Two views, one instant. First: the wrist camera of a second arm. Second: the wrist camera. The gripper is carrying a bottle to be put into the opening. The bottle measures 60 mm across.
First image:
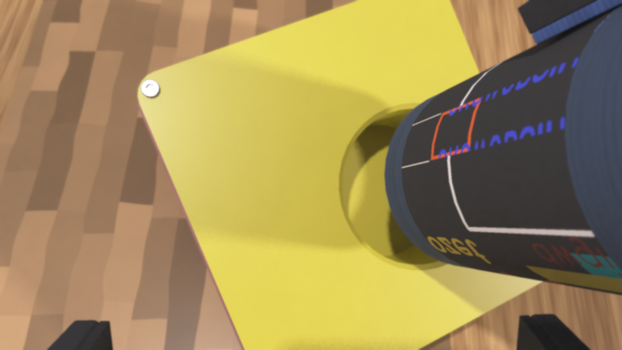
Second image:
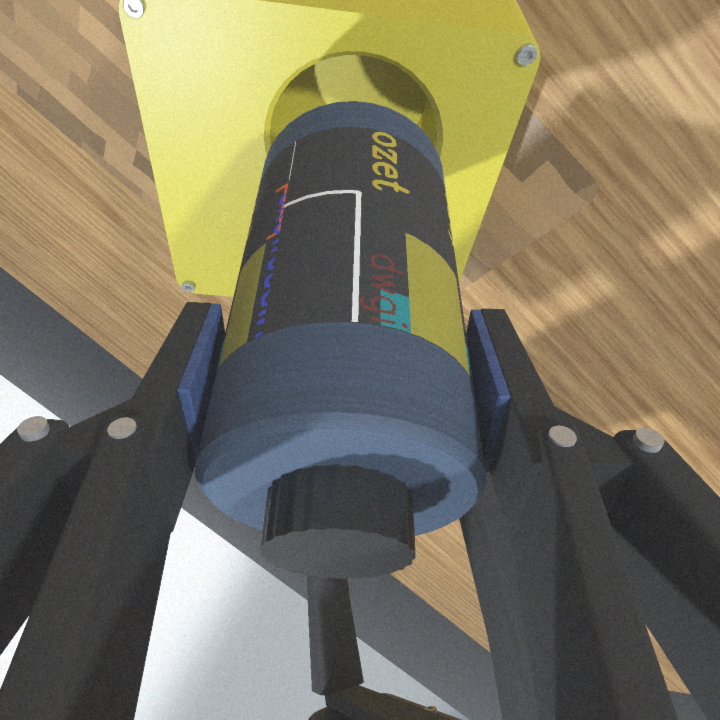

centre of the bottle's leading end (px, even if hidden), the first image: [464, 178]
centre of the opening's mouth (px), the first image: [419, 185]
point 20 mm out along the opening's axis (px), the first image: [442, 183]
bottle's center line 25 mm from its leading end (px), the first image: [506, 171]
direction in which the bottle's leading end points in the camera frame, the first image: [-0.23, 0.08, 0.97]
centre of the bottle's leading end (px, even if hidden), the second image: [353, 187]
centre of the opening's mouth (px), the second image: [353, 146]
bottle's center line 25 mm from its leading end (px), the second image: [351, 235]
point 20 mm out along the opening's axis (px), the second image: [352, 177]
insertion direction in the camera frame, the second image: [0.01, -0.79, 0.62]
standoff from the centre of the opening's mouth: 0.0304 m
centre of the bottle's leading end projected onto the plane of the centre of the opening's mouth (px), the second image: [354, 138]
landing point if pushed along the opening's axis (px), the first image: [425, 182]

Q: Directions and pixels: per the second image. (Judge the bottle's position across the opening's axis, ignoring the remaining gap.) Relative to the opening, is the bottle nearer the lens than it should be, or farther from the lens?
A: Nearer

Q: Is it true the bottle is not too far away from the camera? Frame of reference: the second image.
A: Yes

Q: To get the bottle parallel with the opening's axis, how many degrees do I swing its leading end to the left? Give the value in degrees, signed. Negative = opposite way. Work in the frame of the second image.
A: 1

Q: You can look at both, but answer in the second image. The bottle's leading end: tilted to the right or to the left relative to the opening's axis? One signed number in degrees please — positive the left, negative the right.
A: -1

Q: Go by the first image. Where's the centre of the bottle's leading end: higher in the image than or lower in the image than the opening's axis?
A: higher
